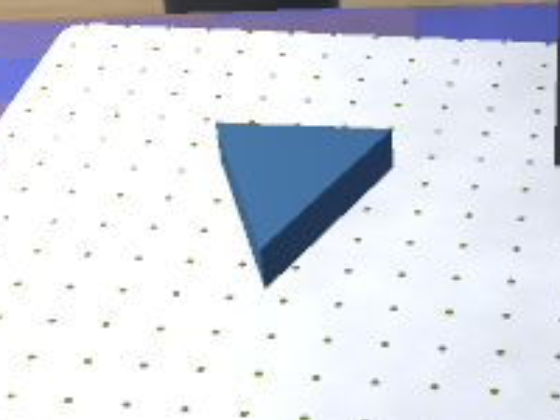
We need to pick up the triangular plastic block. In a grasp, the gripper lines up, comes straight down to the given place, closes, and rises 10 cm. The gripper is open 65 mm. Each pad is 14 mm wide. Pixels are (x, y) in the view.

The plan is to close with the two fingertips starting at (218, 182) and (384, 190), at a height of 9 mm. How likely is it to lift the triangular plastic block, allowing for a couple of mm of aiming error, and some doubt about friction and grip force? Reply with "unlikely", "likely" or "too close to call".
too close to call
